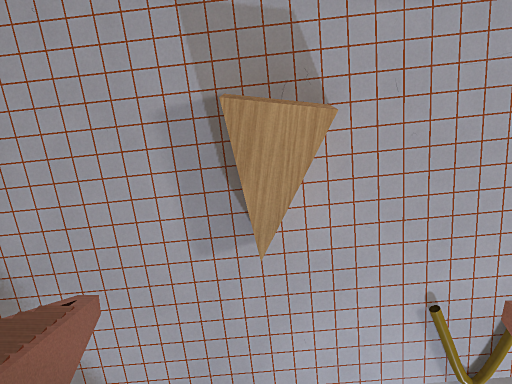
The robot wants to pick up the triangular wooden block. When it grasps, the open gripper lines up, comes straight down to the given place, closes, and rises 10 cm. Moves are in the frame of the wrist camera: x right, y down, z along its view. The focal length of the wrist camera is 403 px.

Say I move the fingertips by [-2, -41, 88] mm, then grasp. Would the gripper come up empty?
Yes

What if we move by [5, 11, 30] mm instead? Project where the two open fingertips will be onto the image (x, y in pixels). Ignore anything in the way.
[154, 313] and [460, 317]
